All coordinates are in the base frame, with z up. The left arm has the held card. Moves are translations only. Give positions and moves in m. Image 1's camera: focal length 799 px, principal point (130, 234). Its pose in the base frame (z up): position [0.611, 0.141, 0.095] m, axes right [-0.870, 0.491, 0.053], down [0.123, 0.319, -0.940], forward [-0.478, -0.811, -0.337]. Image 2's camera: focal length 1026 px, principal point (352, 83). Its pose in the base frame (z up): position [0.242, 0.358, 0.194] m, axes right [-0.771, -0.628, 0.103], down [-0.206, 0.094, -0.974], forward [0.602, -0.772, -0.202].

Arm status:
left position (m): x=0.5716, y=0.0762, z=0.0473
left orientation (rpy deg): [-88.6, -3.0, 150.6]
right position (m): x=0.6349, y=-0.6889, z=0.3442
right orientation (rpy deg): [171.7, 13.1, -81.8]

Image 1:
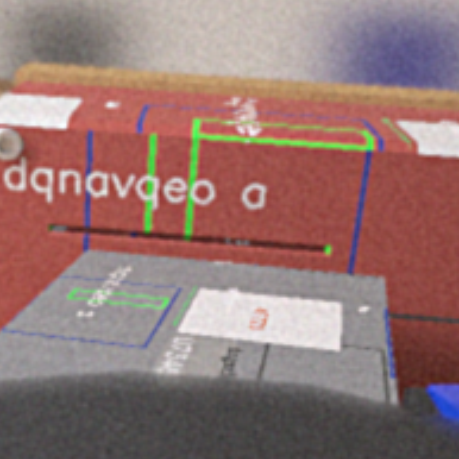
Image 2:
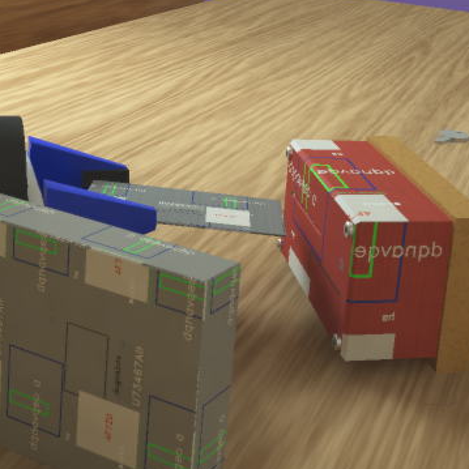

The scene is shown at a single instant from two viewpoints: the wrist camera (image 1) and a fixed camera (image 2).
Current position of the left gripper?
x=0.5716, y=0.0762, z=0.0473

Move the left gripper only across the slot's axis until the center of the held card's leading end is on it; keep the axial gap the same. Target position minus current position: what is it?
x=0.0065, y=-0.0044, z=-0.0001
